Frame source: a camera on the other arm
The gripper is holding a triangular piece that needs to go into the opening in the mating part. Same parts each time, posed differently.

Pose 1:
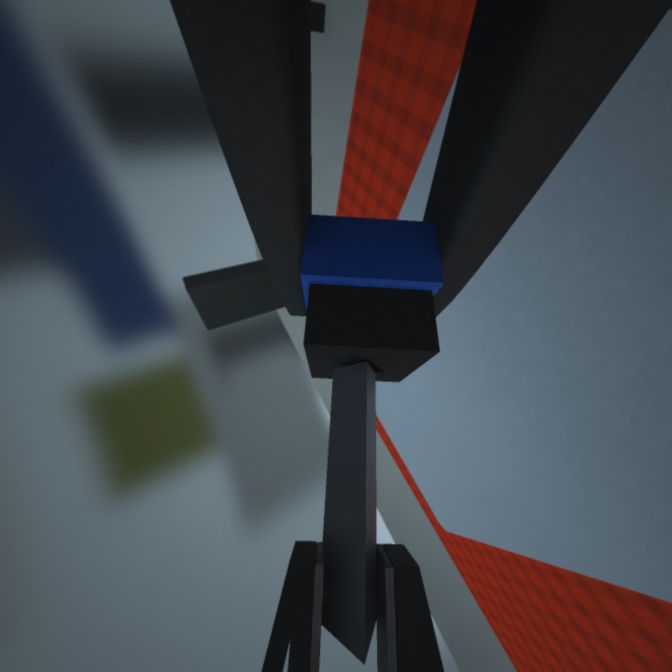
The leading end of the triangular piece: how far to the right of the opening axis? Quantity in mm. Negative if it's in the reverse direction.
-1

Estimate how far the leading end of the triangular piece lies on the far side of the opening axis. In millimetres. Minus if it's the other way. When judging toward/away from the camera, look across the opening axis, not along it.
-3

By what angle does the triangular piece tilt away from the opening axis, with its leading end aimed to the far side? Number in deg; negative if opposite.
0.1

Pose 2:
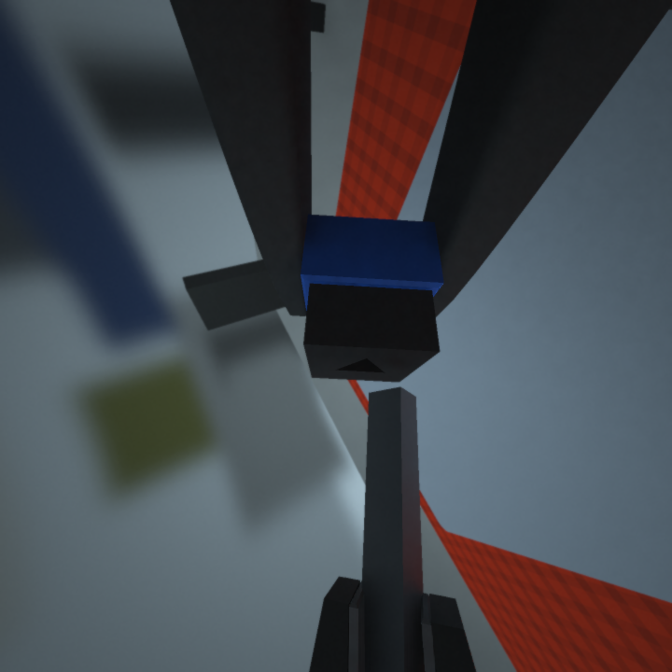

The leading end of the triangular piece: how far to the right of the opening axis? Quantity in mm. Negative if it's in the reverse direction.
6

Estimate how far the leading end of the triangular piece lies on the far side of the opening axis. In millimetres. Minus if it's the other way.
-3

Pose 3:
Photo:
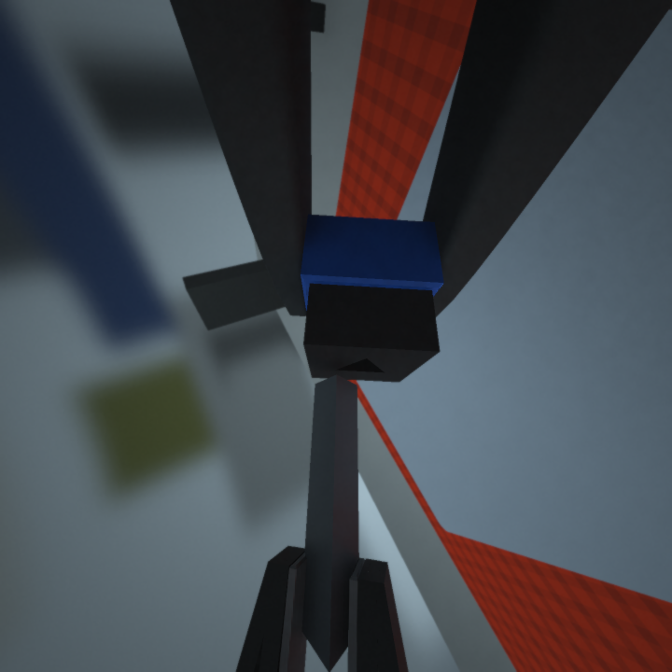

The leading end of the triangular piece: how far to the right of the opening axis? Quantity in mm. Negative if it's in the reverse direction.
-5

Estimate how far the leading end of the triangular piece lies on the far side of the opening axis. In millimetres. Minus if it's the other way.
0

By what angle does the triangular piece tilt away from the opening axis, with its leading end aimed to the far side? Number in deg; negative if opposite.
1.7

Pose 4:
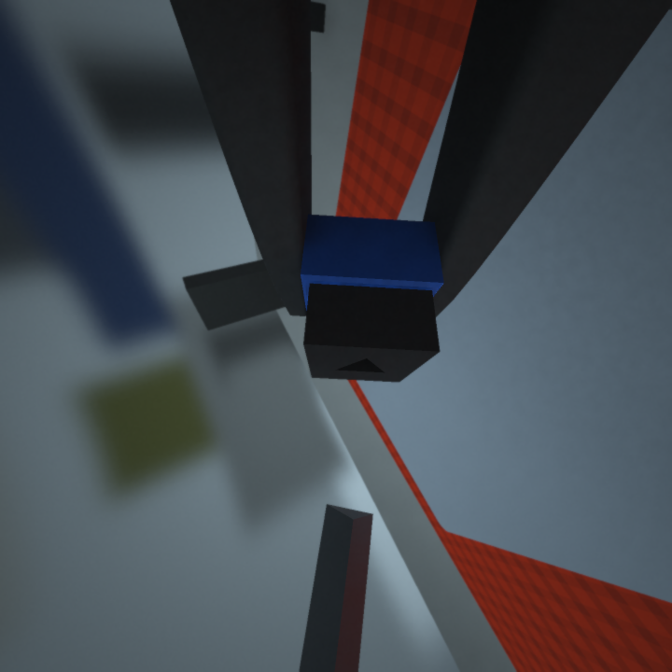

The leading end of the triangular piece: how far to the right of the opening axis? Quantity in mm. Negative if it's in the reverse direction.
-2

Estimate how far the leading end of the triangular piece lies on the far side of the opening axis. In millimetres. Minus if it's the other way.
3

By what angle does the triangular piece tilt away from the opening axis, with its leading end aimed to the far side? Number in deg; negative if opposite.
3.4

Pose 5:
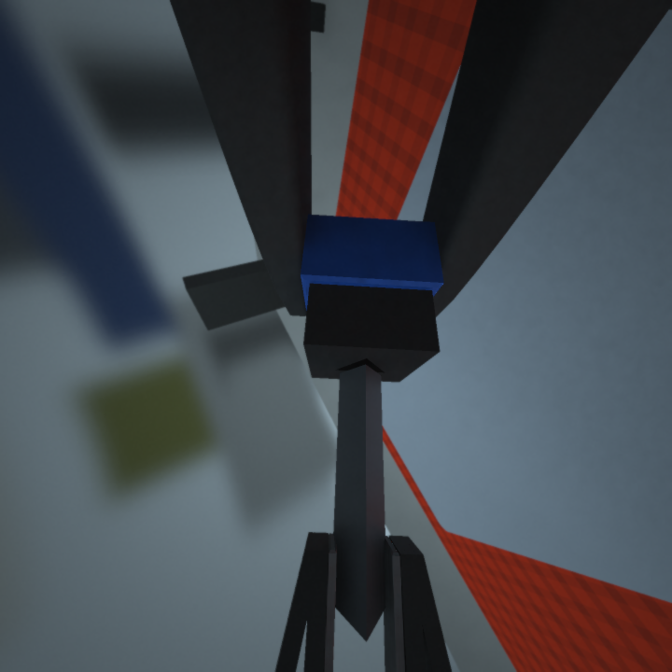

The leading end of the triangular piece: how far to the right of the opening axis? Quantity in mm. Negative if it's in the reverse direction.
0

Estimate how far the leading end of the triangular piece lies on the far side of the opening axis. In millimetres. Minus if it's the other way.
0

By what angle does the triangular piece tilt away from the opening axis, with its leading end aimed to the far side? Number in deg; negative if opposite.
0.0

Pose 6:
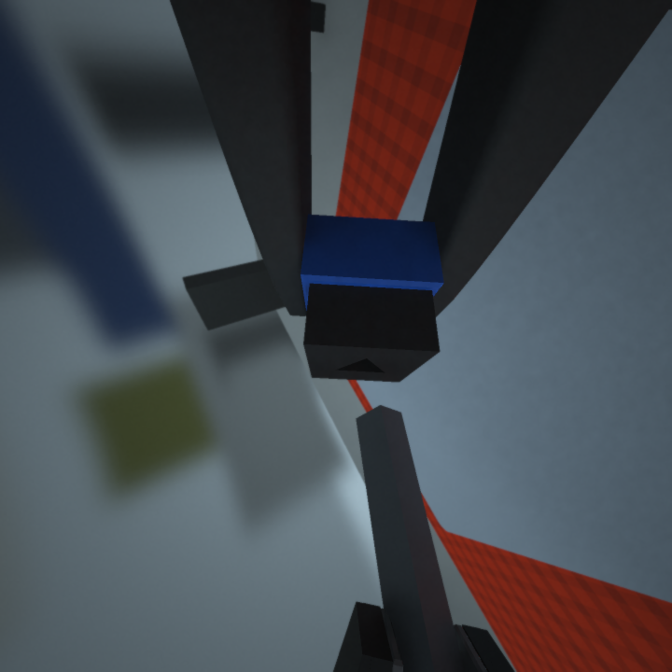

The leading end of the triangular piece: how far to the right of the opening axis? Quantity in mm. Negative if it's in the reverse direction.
3

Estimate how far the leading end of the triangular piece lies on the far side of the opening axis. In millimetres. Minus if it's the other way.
-1

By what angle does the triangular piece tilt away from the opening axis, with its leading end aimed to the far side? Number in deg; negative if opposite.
7.6

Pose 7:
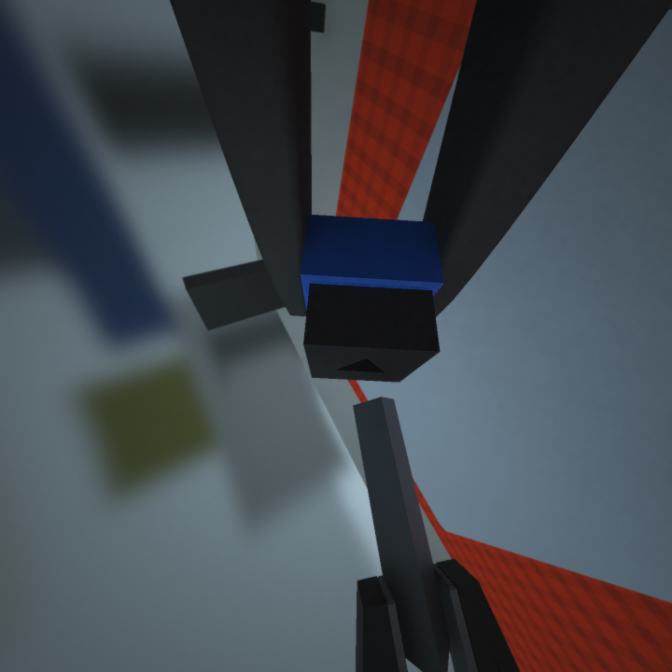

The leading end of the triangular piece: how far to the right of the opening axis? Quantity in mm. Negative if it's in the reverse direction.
3

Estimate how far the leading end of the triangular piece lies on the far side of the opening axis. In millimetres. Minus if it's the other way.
2

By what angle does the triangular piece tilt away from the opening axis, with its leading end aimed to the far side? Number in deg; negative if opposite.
-2.0

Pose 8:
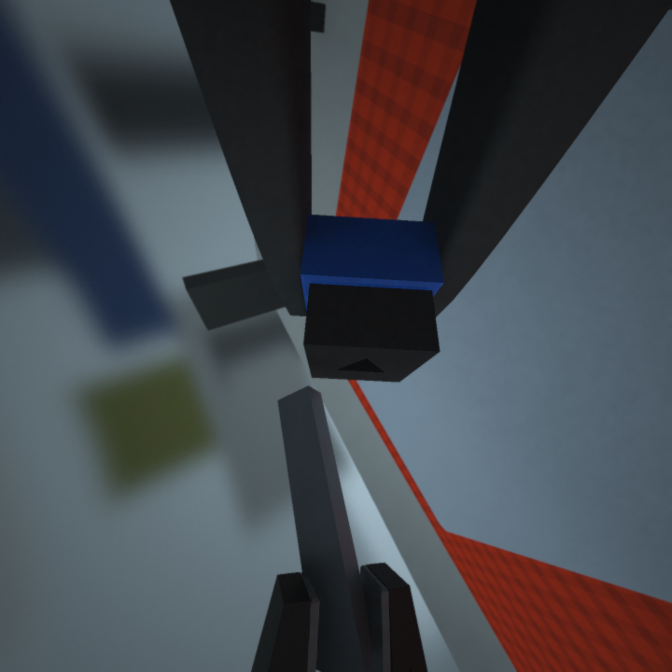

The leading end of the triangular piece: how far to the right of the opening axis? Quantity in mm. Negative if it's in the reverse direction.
-11

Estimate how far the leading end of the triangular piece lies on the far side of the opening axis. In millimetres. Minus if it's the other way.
-1

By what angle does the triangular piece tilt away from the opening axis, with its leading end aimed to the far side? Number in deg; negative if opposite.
1.5
